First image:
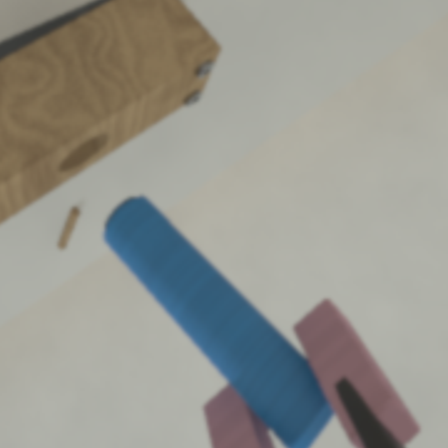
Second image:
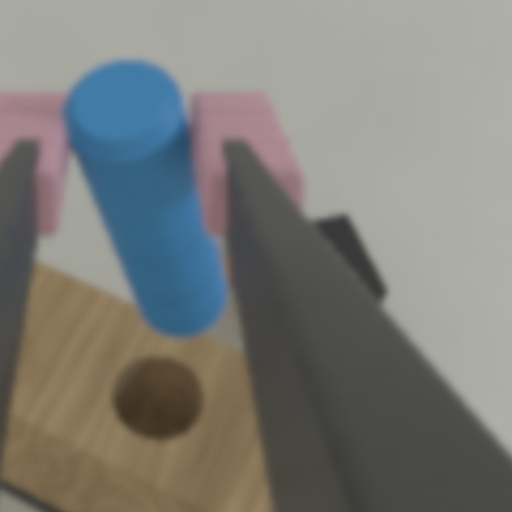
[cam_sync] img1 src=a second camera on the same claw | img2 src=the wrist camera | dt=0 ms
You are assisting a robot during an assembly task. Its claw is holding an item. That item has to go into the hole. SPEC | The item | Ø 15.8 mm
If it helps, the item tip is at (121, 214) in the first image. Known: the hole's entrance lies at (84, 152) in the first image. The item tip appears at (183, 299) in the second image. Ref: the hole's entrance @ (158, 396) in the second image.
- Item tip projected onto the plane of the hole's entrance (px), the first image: (87, 162)
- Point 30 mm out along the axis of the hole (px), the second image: (171, 302)
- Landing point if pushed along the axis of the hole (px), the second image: (175, 349)
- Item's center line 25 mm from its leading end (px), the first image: (189, 287)
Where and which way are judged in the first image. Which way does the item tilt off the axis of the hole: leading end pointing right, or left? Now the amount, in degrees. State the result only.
10 degrees left
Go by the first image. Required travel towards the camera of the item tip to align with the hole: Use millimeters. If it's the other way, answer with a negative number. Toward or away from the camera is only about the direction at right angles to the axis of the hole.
+10.2
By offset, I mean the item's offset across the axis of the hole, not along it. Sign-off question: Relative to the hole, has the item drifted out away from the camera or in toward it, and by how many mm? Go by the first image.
Out away from the camera, 10.2 mm
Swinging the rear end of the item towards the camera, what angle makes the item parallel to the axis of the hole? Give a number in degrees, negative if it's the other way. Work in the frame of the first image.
-13
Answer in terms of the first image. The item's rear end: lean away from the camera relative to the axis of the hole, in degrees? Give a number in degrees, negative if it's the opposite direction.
-13
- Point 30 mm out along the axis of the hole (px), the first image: (151, 254)
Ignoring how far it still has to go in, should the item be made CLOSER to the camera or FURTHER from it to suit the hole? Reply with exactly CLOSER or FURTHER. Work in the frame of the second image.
CLOSER
